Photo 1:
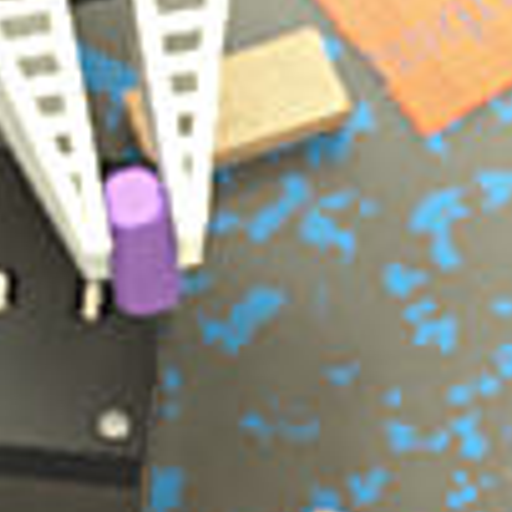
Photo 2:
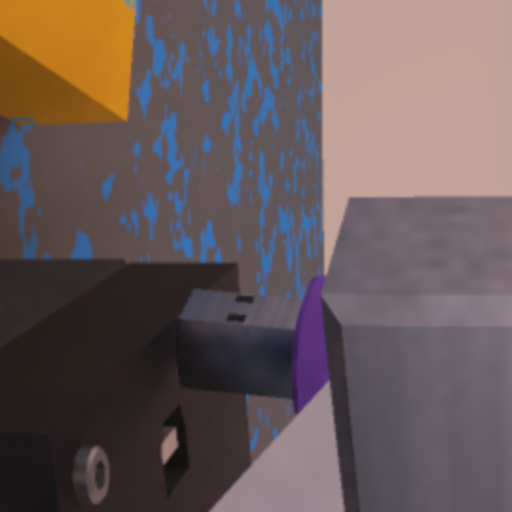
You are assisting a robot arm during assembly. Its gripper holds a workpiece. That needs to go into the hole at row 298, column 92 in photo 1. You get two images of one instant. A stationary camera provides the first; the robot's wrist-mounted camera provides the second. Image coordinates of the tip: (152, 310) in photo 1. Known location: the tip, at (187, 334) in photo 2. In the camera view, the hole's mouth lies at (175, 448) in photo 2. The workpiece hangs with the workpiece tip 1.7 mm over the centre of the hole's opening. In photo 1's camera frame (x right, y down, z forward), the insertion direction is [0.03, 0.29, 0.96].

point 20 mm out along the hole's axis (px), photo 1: (90, 245)
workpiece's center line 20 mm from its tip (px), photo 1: (143, 257)
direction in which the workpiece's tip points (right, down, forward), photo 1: [0.12, 0.30, 0.95]
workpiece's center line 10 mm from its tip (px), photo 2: (284, 344)
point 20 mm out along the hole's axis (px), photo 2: (369, 453)
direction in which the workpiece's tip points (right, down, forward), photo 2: [-1.00, -0.09, -0.02]
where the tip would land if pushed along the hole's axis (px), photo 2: (171, 334)
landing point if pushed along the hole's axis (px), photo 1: (152, 314)
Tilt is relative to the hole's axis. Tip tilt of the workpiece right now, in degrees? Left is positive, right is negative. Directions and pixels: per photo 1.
-5.1°
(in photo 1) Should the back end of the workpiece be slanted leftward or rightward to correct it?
It should be slanted rightward.
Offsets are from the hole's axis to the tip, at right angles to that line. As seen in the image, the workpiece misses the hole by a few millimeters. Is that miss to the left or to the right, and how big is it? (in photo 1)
To the right, 11 mm
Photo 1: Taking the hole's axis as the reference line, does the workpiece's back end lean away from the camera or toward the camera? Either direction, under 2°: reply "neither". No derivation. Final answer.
neither
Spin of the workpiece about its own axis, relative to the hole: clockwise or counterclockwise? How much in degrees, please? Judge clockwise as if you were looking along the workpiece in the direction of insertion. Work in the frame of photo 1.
16.9° counterclockwise
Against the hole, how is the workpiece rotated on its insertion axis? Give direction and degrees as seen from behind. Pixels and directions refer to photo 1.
Anticlockwise 16.9°
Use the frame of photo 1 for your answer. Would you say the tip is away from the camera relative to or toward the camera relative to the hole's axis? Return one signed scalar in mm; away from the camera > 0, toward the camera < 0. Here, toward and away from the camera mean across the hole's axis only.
-4
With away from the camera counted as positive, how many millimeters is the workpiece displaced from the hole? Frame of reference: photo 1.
-4 mm
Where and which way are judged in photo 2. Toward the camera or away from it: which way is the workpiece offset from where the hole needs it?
Toward
